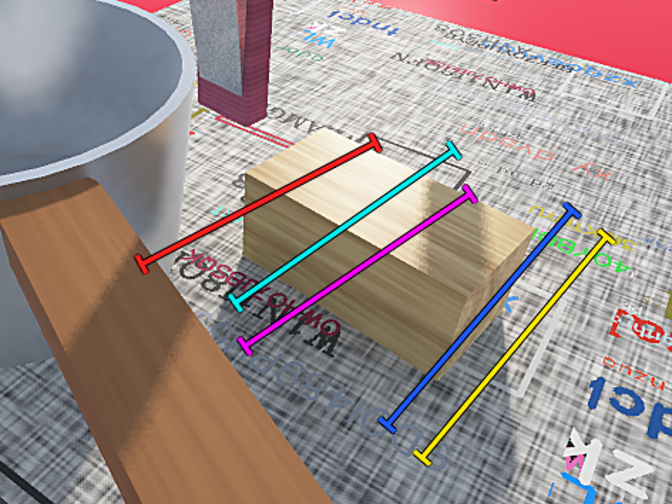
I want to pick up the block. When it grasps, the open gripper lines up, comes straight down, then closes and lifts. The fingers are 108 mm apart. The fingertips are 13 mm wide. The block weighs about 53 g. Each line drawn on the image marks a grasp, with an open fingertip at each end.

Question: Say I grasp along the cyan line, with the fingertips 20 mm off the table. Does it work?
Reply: Yes.
